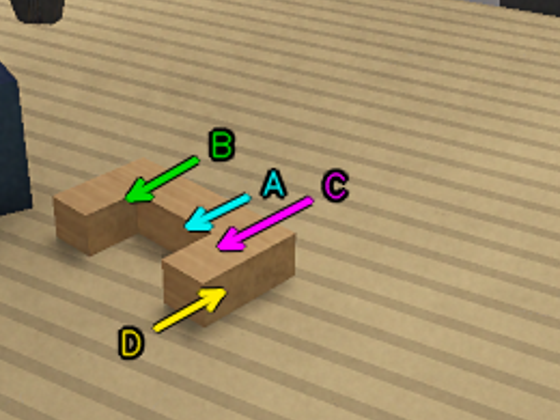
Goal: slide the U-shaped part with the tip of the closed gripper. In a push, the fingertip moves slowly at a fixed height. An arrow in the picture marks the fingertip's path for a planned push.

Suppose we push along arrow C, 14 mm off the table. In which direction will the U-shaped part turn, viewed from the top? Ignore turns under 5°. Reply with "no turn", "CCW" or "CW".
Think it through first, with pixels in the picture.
The push goes from (309, 200) to (221, 246).
In the picture, it goes mostly left.
The center of mass is at (178, 231). Projected to the push's height, it's at (178, 222).
The push's line passes below the center of mass.
Pushing left, below the center of mass, turns it clockwise.
Answer: CW
